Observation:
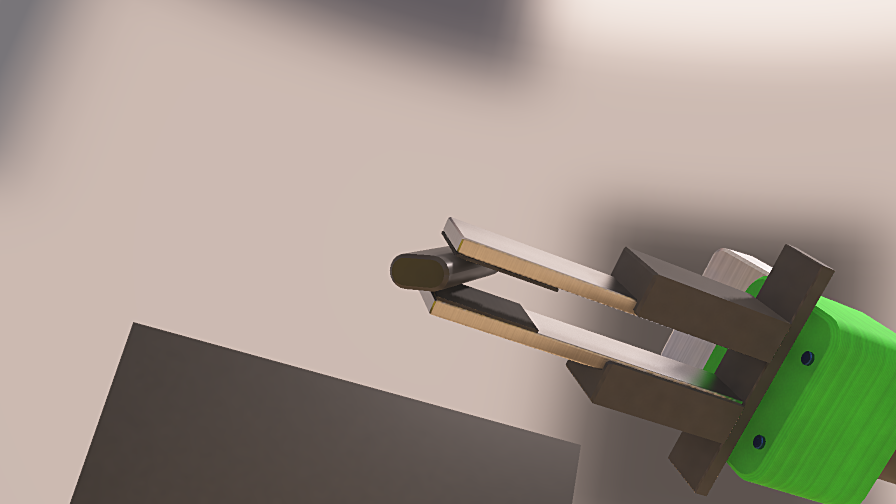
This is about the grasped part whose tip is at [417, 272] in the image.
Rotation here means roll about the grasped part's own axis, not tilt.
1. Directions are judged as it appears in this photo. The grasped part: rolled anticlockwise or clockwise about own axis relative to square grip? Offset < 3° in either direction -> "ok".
Anticlockwise

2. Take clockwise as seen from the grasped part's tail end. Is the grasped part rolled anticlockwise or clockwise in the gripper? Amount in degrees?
23° clockwise

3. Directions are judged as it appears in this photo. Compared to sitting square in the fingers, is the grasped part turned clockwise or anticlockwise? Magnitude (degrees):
23° anticlockwise

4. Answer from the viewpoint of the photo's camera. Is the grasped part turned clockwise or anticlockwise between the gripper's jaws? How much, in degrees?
23° anticlockwise
